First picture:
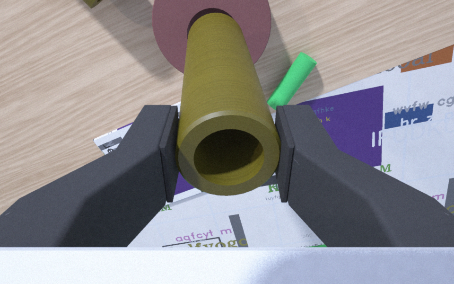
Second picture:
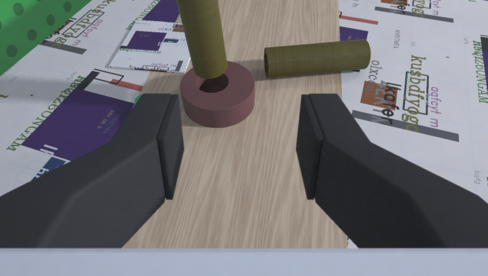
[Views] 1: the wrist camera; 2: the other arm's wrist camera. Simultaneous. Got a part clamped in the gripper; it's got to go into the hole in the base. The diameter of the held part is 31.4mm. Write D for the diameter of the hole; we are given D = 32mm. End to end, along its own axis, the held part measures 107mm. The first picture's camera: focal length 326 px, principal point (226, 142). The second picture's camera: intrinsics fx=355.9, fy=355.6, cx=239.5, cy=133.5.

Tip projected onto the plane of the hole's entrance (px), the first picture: (216, 32)
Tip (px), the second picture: (210, 67)

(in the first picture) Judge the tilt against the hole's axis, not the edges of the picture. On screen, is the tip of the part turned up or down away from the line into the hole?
up

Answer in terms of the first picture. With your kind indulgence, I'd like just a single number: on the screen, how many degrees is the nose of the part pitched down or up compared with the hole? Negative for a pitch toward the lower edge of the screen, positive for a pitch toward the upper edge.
+2°
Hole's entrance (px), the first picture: (213, 35)
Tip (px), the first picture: (215, 42)
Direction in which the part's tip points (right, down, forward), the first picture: [-0.06, -0.57, 0.82]
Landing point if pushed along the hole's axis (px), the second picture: (212, 83)
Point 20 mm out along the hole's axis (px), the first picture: (211, 45)
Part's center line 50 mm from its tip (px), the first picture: (220, 79)

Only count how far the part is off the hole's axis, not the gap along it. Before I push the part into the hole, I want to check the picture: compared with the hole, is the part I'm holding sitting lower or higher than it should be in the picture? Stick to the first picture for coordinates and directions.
higher
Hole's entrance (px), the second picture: (212, 81)
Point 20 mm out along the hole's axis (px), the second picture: (210, 65)

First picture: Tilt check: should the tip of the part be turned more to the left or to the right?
right

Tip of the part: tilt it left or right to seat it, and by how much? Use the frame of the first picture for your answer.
Right by 4°

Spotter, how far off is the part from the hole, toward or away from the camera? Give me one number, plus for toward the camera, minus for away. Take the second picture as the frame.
+3 mm

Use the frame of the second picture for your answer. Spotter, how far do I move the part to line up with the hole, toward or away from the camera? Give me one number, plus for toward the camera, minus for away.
-3 mm

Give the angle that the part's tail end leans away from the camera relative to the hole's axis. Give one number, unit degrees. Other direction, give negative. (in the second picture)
-1
